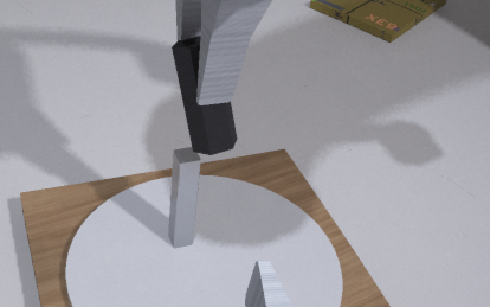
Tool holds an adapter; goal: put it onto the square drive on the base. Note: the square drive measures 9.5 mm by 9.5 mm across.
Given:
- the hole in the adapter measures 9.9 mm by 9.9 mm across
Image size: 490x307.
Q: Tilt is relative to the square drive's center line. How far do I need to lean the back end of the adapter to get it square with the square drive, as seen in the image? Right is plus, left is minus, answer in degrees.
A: 15°
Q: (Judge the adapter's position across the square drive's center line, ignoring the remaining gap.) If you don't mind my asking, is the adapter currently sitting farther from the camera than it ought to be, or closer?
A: closer
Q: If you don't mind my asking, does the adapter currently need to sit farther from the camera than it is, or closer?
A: farther
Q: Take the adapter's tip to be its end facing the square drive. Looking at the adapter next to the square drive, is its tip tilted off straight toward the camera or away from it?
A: Its tip is tilted off toward the camera.
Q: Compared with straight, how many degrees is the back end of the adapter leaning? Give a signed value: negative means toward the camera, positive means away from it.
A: +15°
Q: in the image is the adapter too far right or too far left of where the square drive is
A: too far right
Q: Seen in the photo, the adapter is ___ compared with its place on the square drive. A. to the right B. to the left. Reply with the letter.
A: A
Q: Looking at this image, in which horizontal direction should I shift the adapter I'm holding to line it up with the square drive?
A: To the left.
